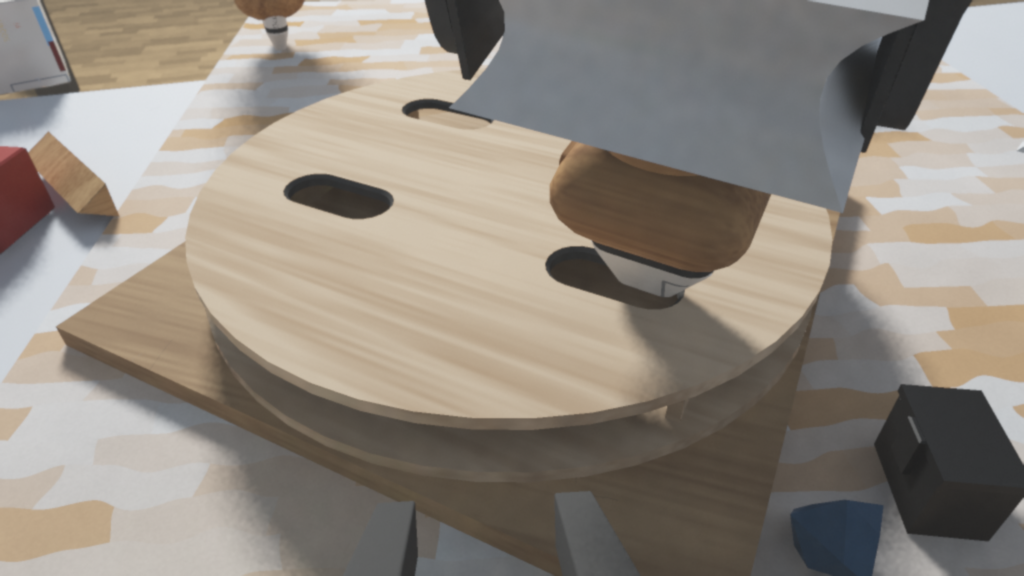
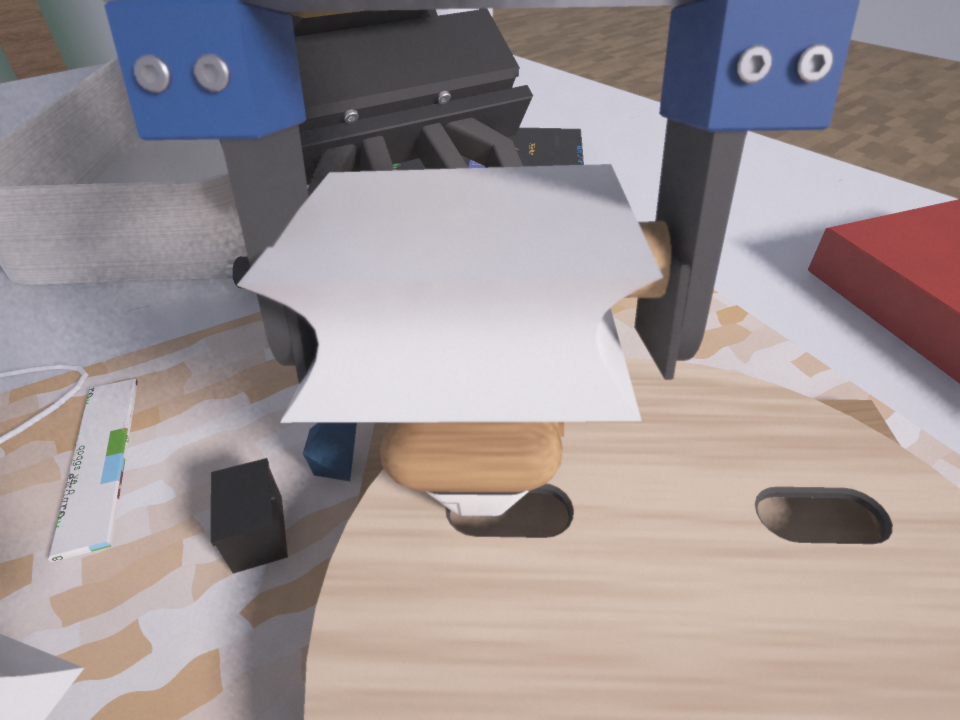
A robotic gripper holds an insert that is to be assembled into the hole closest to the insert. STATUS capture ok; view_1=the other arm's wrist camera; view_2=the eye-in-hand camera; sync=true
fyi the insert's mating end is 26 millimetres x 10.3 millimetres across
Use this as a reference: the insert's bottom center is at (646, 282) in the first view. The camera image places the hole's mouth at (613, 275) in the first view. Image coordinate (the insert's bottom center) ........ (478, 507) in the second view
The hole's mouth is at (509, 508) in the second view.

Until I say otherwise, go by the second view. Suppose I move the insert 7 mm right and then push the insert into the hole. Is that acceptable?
No. Swing the insert's back end 8° to the near side, pivoting on its bottom. Then make that move, and push it straight in.
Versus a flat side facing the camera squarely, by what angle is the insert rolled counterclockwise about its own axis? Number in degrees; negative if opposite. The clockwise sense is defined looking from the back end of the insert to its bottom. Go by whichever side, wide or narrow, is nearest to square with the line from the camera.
-6
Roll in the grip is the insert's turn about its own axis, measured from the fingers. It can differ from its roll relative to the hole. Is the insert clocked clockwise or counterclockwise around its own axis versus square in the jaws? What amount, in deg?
3° clockwise
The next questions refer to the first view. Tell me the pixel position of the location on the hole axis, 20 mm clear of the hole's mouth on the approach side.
(622, 196)
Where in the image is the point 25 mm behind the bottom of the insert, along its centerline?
(661, 190)
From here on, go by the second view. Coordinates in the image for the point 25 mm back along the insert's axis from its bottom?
(473, 430)
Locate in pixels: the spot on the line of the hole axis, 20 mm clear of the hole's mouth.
(511, 457)
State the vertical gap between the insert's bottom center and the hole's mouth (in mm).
1
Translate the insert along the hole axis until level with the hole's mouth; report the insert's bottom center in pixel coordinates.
(479, 508)
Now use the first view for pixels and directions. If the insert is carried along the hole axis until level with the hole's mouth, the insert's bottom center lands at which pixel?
(646, 284)
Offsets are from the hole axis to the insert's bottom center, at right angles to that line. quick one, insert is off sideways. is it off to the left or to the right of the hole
to the right
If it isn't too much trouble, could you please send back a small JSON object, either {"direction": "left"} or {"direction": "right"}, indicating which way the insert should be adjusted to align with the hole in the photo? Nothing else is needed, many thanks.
{"direction": "left"}
